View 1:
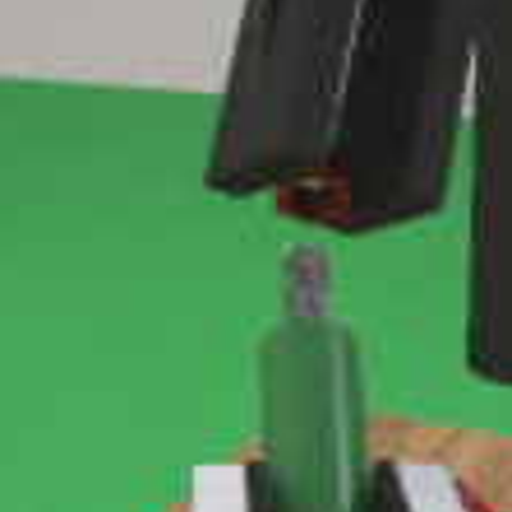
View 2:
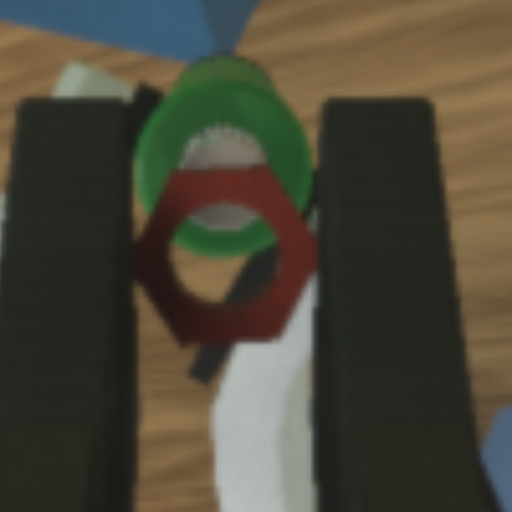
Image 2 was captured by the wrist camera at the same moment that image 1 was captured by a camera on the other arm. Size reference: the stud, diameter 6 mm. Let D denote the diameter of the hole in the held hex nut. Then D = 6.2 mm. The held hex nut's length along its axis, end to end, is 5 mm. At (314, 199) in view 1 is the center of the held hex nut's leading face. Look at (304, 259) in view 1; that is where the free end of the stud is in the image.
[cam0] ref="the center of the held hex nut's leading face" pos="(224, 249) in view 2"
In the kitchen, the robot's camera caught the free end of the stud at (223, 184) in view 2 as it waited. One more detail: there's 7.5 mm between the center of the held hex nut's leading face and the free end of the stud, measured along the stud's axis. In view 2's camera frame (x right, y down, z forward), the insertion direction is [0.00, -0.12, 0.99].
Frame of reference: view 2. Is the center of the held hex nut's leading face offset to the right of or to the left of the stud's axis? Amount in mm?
right, 0.1 mm

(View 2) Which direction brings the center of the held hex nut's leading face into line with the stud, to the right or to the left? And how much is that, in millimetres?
left, 0.1 mm

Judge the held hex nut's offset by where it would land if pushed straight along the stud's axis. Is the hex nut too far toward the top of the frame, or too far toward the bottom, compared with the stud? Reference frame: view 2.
Too far toward the bottom

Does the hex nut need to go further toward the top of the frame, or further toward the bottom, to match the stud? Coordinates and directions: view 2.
Further toward the top

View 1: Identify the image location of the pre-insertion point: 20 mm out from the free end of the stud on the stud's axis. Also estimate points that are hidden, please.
(296, 144)

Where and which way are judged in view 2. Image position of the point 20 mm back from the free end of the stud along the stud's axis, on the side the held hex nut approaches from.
(223, 210)

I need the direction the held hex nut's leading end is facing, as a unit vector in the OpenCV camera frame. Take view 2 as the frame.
[0.00, -0.12, 0.99]

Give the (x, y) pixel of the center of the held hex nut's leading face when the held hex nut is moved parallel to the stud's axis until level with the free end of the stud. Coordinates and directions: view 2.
(224, 237)

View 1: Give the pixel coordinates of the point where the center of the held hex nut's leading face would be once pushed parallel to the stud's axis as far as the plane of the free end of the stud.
(317, 244)

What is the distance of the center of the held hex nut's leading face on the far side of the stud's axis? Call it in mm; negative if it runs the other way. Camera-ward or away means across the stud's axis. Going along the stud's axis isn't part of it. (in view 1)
-2.7
